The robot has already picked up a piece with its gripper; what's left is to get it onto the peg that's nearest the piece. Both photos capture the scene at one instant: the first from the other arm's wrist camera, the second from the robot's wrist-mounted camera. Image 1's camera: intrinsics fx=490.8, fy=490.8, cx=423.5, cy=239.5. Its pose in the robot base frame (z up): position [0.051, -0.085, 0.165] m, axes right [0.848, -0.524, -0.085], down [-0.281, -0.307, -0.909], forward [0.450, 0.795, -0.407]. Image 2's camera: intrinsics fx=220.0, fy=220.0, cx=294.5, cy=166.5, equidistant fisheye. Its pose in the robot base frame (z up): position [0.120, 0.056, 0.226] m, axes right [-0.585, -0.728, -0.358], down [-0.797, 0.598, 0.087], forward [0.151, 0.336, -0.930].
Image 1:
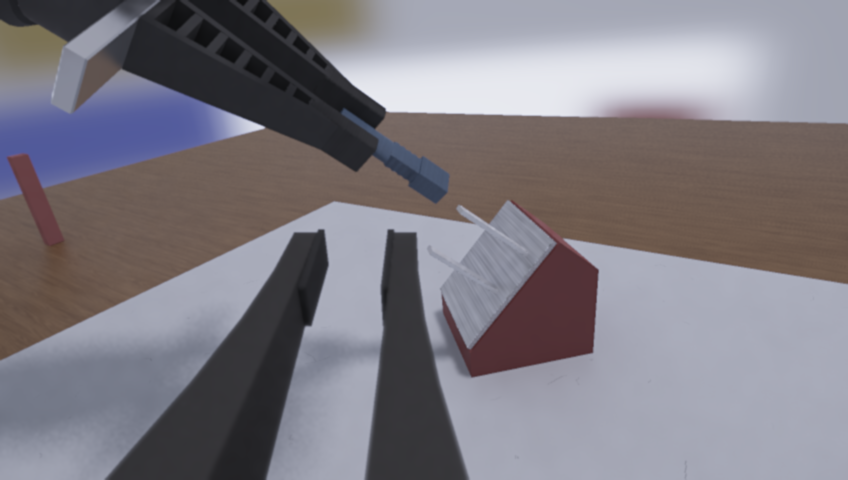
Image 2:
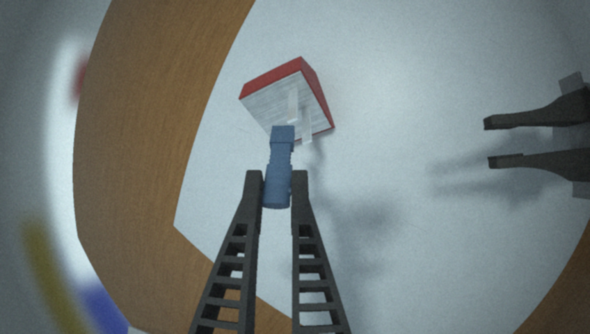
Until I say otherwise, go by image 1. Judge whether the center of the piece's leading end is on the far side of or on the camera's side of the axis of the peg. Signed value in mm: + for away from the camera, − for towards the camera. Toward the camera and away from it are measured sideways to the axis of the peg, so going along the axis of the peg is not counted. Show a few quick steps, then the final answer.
Image 1: leading end at (442, 189), peg at (459, 209)
Image 2: leading end at (283, 130), peg at (292, 120)
Let g be the gap along the axis, d the offset away from image 1's camera, and s the offset downward in image 1
s ≈ -3.4 mm
In image 1 it looks 11.6 mm out along the axis: 0.92 g + 0.4 d = 11.6
In image 2 it looks -5.5 mm across the axis (right is positive): -0.8 d + 0.6 s = -5.5
Solving: g = 10.7 mm, d = 4.3 mm
=> +4.3

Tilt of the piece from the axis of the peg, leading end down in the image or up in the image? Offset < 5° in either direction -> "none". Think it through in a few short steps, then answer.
Leading end at (442, 189)
30 mm back along its center line: (388, 152)
If it were straight, that would be at (389, 152)
The difference has a component of 0.1 px up in the image
At about 2.32 px/mm, that's 0.1 / 2.32 = 0.0 mm
Its rear end leans asin(0.0 / 30) = 0° that way
=> none

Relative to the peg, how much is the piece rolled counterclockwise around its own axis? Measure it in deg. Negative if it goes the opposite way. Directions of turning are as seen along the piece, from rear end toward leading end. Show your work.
Across its leading end, its midline runs from (436, 195) to (449, 182)
Matched to the peg, that would run from (437, 197) to (448, 180)
So it's rolled about 25° clockwise
=> -25

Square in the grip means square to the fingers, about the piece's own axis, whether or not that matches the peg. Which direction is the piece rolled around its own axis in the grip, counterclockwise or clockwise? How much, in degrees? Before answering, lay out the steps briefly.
Across its leading end, its midline runs from (436, 195) to (449, 182)
Square in the fingers, that would run from (436, 194) to (449, 183)
So it's rolled about 2° counterclockwise
=> counterclockwise, 2°

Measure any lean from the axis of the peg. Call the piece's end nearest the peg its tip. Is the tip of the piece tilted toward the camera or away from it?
toward

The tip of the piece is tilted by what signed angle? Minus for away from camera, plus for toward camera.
+2°
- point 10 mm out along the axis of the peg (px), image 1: (442, 198)
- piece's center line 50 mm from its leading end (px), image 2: (276, 196)
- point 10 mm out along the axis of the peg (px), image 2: (292, 130)
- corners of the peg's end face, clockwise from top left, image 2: (286, 121), (296, 117), (298, 119), (288, 123)
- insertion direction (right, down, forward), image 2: [0.02, -0.78, 0.63]
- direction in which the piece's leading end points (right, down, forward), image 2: [0.05, -0.79, 0.62]
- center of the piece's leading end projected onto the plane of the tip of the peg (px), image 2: (284, 120)
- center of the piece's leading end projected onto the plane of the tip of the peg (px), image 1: (460, 201)
